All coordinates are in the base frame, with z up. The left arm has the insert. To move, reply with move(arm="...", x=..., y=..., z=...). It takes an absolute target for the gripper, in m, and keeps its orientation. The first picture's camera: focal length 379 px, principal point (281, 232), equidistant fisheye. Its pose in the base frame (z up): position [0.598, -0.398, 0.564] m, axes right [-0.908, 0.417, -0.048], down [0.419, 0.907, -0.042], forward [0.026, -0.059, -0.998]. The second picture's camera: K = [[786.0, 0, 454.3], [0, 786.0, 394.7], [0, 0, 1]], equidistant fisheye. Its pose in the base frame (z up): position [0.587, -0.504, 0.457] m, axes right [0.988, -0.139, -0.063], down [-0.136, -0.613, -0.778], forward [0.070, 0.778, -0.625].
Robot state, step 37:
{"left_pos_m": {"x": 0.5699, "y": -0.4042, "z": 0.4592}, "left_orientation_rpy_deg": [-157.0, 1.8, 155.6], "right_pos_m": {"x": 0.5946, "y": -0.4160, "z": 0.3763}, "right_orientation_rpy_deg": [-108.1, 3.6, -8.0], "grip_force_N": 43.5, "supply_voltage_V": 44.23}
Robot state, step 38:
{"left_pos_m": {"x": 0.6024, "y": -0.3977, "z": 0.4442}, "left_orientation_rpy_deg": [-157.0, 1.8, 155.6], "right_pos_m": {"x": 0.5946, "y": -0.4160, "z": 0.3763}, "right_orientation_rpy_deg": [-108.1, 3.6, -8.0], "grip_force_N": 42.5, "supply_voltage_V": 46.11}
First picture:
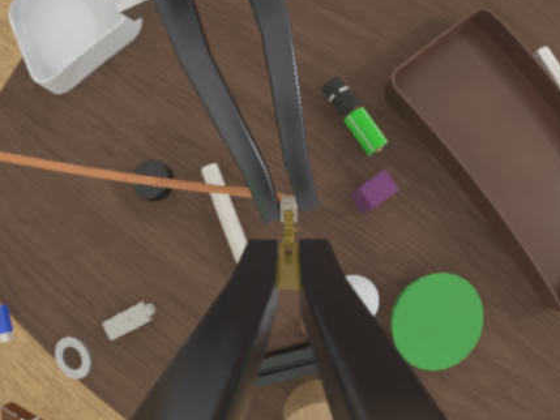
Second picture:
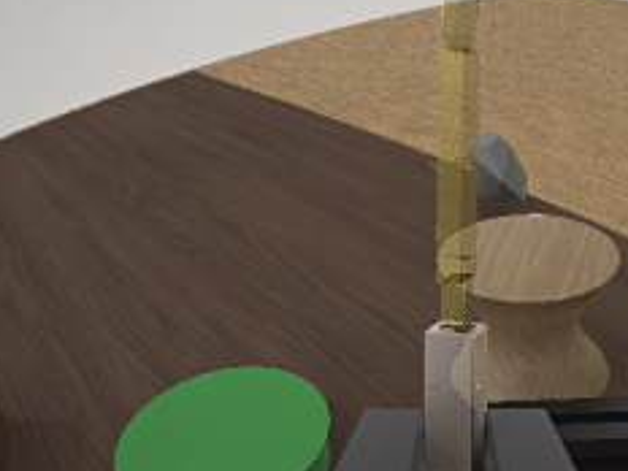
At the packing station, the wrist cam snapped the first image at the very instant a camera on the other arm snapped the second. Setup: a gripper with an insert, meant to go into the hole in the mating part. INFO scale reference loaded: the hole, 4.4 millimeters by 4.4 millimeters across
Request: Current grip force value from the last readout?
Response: 42.5 N
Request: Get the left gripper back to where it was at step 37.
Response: move(arm="left", x=0.5699, y=-0.4042, z=0.4592)
